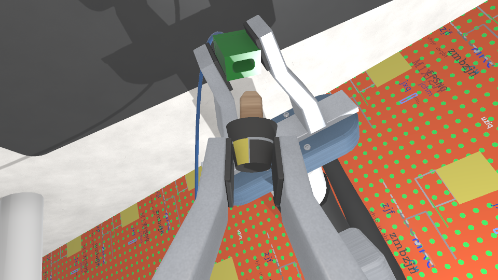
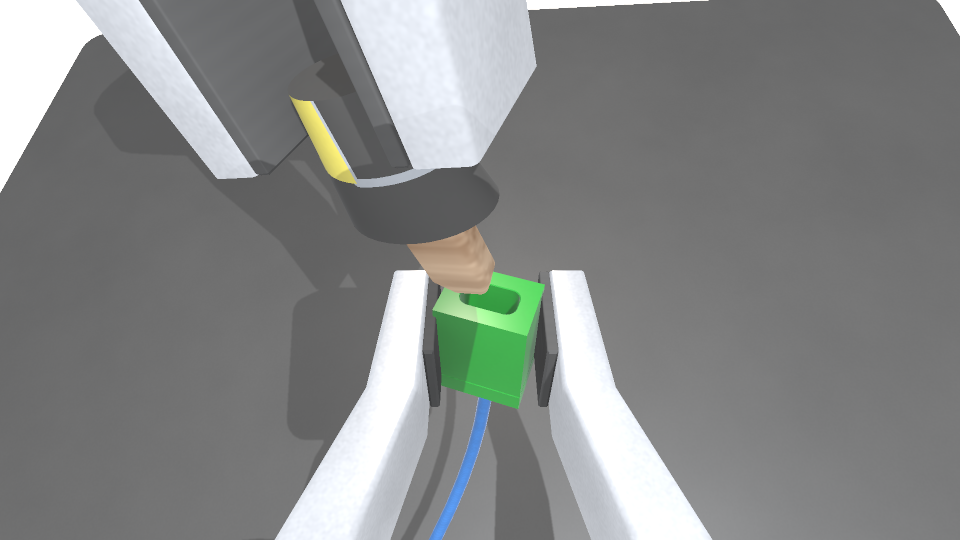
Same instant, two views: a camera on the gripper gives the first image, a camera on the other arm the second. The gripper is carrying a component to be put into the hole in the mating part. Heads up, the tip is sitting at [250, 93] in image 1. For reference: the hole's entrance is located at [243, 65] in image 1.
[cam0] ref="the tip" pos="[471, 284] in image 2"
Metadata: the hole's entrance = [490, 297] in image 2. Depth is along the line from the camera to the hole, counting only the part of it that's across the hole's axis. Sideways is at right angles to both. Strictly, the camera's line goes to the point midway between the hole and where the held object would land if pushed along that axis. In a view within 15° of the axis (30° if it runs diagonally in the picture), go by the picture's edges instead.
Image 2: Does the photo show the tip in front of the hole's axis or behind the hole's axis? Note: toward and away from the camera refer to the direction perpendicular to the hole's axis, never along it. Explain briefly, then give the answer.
Image 2: tip at [471, 284], hole at [490, 297]
Image 1: tip at [250, 93], hole at [243, 65]
Let g be the gap along the axis, d the offset away from image 2's camera, and s the offset to the right in image 2
s ≈ -3.5 mm
In image 2 it looks 2.0 mm out along the axis: 0.66 g + 0.75 d + 0.02 s = 2.0
In image 1 it looks 13.6 mm out along the axis: 0.55 g - 0.83 d + 0.1 s = 13.6
Solving: g = 12.7 mm, d = -8.4 mm
So: in front
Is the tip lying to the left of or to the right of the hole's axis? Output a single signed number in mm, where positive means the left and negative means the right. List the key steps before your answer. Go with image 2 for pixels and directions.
Tip at [471, 284], hole at [490, 297]
Gap along the axis ≈ 12.6 mm
Pushed straight in, it lands at [471, 329]
Its miss has a component of 17.7 px to the left
Scale that way ≈ 5.05 px/mm
Offset = 17.7 / 5.05 = 3.5 mm
So: +3.5
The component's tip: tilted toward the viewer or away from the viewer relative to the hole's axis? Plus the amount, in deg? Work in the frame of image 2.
7° away
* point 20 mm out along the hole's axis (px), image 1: [256, 86]
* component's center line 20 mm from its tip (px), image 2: [424, 208]
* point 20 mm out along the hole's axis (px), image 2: [492, 221]
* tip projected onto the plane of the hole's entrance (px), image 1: [243, 81]
